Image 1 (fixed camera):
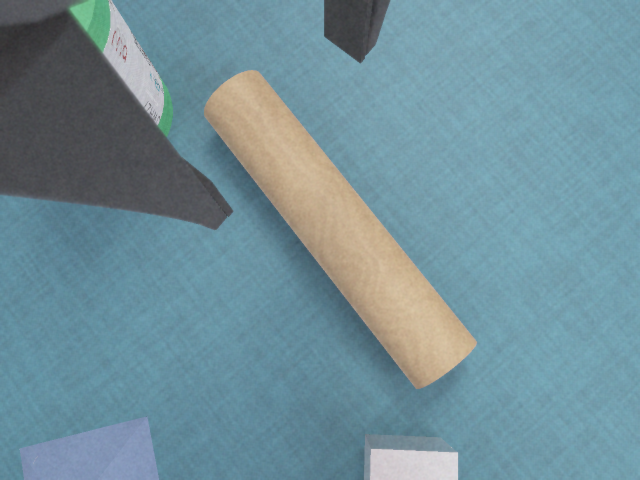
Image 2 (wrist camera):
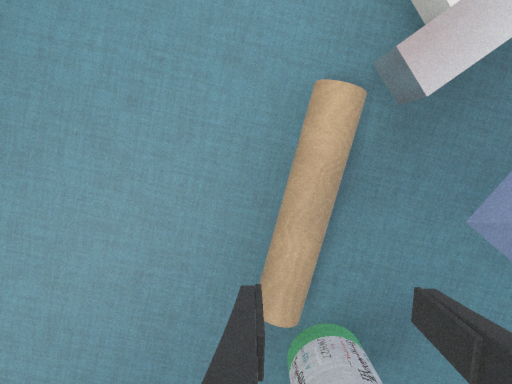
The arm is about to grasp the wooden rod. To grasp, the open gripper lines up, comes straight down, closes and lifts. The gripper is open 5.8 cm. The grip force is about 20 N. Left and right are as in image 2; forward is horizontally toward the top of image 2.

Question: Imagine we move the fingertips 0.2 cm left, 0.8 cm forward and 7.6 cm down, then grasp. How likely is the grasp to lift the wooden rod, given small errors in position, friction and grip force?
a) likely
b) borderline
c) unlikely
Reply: b

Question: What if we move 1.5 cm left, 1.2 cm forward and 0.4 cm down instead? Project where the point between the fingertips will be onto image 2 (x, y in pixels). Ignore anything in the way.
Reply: (297, 267)

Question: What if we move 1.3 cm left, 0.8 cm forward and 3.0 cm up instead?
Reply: (320, 329)

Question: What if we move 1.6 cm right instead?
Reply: (378, 302)
